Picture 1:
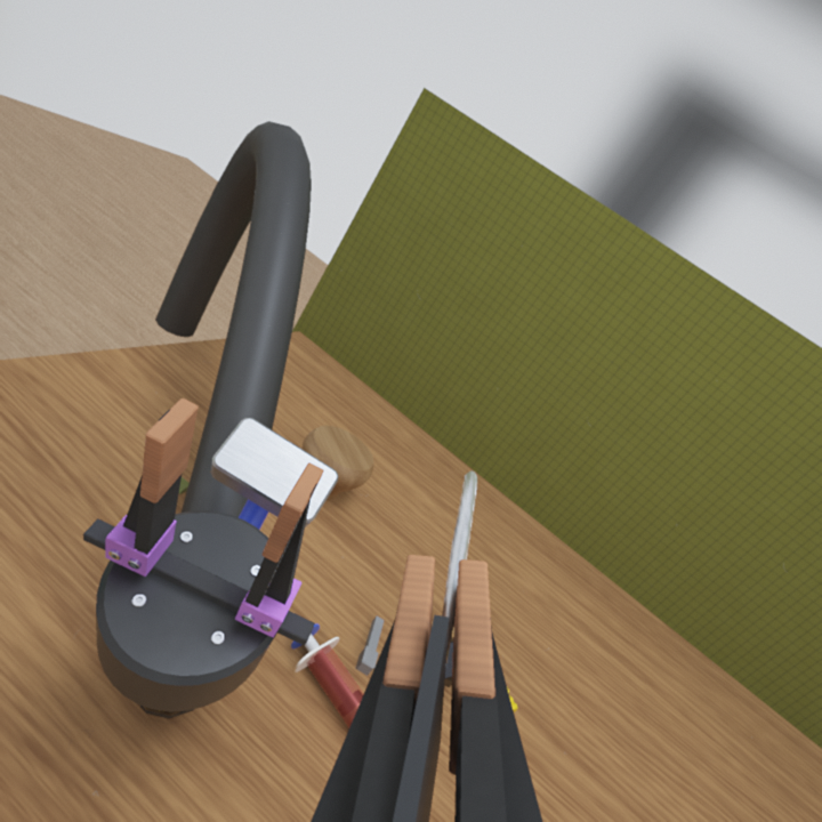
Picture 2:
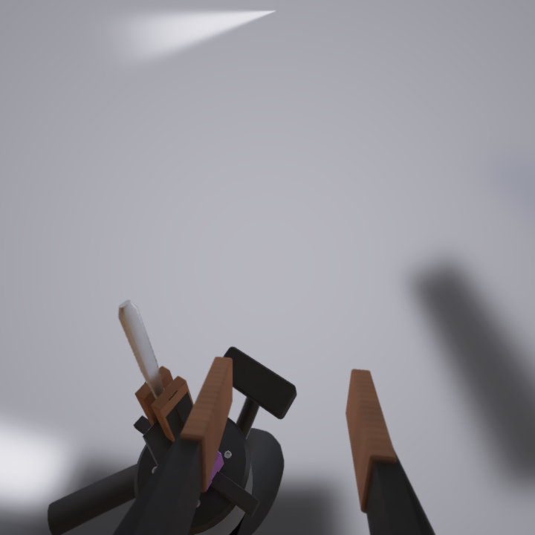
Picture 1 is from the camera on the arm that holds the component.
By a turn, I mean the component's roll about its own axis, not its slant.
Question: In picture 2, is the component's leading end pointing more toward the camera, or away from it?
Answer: toward
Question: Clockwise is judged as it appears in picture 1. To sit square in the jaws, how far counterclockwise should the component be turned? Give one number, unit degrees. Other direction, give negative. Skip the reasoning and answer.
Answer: 0
